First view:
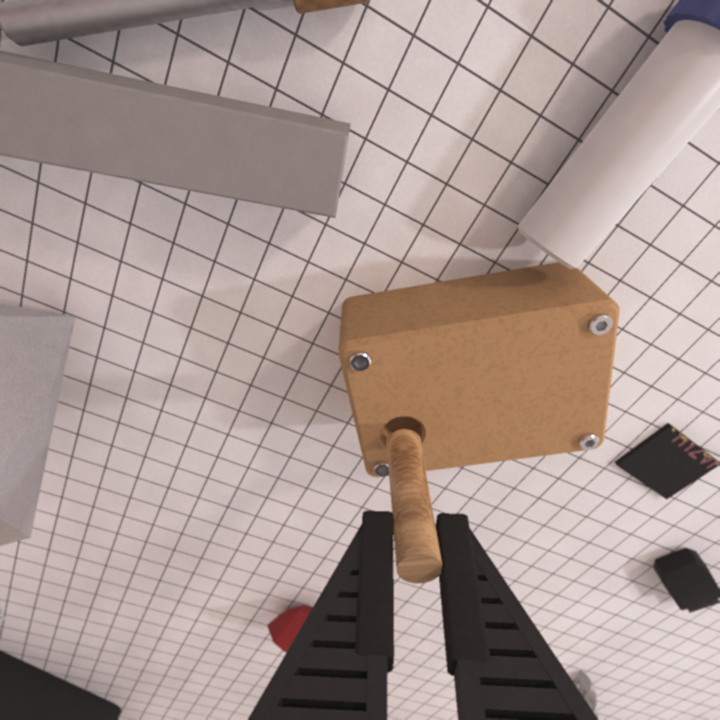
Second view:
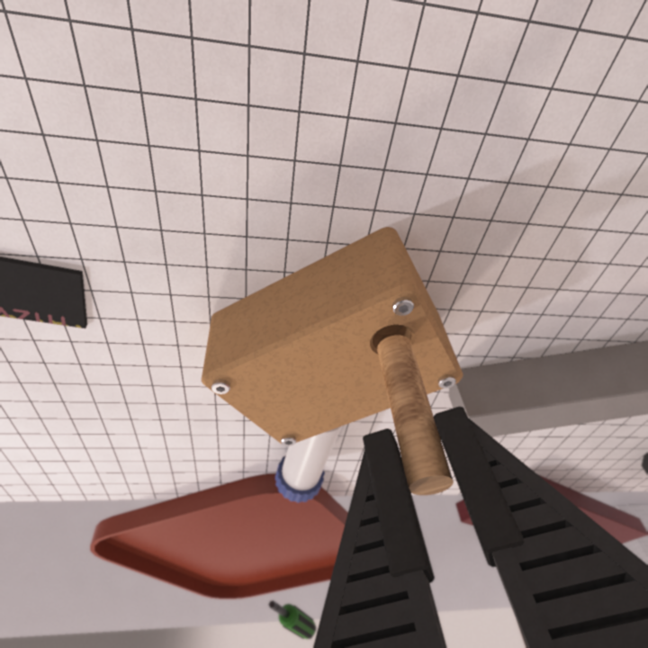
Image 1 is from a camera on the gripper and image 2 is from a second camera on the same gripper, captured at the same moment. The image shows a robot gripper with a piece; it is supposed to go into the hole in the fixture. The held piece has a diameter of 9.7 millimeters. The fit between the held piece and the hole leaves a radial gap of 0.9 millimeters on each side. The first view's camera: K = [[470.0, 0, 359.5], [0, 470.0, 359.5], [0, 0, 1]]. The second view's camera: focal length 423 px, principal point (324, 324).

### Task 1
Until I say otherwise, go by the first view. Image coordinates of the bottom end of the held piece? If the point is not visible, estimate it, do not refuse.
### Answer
(403, 442)
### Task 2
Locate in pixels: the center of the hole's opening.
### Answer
(402, 434)
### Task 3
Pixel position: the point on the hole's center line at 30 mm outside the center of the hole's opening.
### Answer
(413, 517)
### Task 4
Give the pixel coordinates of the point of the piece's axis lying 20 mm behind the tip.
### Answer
(410, 495)
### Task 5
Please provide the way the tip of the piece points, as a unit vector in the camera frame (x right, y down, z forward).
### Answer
[0.00, -0.51, 0.86]
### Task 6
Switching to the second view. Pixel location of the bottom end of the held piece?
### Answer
(394, 347)
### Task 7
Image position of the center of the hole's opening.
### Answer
(392, 341)
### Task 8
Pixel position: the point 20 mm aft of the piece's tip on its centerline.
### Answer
(409, 406)
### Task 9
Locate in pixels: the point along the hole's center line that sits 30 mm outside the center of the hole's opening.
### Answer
(416, 431)
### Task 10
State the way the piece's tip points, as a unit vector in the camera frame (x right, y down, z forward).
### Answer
[-0.08, -0.70, 0.71]
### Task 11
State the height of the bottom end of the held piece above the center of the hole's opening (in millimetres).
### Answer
2.9
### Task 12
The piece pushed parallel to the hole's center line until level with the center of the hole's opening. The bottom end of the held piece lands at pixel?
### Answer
(392, 339)
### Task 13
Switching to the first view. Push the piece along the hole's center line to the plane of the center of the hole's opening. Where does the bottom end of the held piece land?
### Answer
(402, 435)
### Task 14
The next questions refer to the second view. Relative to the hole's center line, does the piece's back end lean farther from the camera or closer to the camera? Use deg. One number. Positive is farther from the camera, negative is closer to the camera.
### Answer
0.8
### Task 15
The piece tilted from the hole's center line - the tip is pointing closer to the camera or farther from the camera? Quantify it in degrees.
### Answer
0.8° closer
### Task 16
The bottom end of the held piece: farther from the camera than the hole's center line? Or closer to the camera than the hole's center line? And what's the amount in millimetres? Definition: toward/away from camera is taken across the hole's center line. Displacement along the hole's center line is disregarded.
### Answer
0.6 mm closer
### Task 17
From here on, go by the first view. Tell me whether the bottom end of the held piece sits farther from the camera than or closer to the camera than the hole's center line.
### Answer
farther
